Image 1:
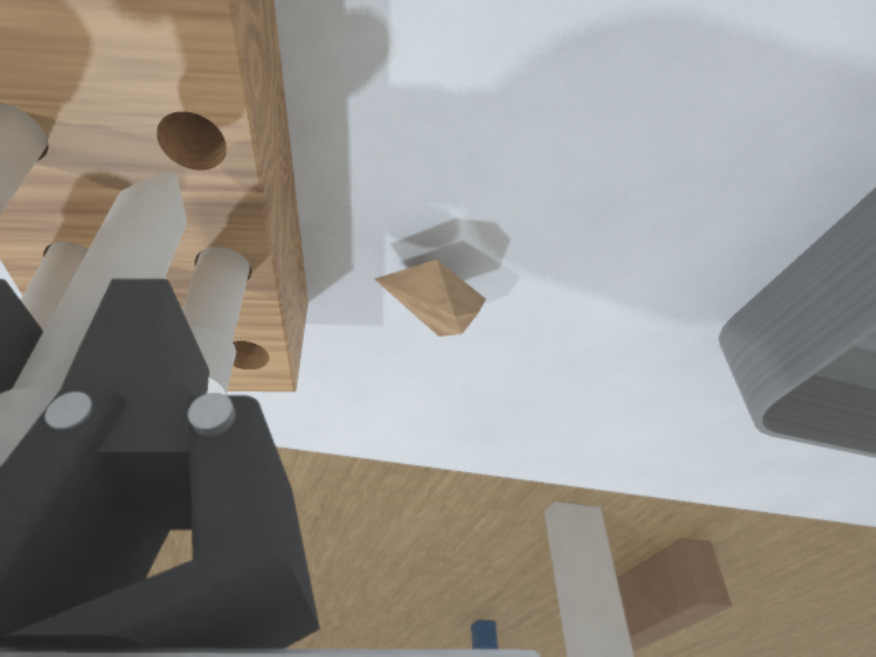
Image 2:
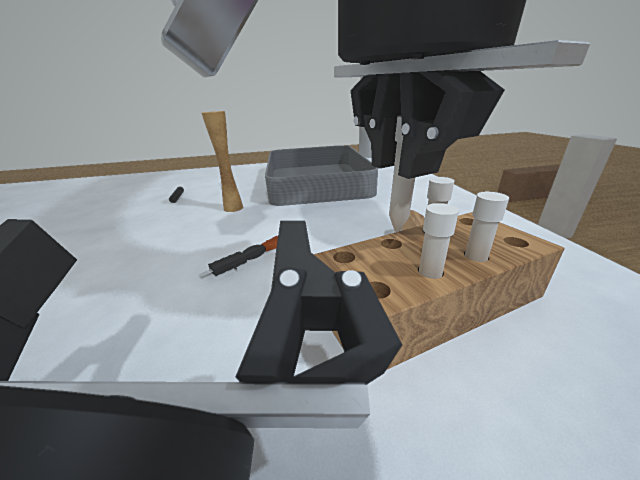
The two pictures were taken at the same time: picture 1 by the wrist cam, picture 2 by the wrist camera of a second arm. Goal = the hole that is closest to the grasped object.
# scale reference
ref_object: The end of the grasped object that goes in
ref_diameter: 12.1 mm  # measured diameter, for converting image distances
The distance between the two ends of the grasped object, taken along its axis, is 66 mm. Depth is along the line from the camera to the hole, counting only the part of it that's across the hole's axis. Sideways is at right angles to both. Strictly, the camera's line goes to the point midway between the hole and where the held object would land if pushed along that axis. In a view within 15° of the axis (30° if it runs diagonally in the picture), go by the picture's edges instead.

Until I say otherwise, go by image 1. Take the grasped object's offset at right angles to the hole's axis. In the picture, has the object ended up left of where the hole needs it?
Yes
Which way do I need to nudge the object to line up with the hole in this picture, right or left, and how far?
Right, 1.5 mm
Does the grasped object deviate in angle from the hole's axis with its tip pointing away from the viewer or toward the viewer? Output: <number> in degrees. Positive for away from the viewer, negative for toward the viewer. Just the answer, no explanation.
-1
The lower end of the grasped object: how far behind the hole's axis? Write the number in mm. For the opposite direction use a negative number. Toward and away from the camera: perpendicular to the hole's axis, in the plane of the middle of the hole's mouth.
2.4
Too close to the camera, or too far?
Too far.
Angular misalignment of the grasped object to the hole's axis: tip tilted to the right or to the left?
Right
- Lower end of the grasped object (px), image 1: [168, 177]
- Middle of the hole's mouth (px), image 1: [192, 142]
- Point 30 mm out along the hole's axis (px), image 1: [152, 241]
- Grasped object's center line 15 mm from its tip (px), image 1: [144, 228]
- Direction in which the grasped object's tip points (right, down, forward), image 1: [0.00, -0.76, 0.65]
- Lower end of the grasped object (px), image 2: [396, 231]
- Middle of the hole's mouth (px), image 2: [391, 243]
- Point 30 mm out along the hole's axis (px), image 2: [395, 200]
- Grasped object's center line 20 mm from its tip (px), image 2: [400, 201]
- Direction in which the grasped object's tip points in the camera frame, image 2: [0.03, 0.86, 0.51]
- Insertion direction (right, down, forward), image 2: [0.04, 0.88, 0.48]
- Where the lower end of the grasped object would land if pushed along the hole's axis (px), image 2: [395, 244]
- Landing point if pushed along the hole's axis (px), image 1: [181, 147]
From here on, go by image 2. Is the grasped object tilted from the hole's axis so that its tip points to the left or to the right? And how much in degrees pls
1 degree left
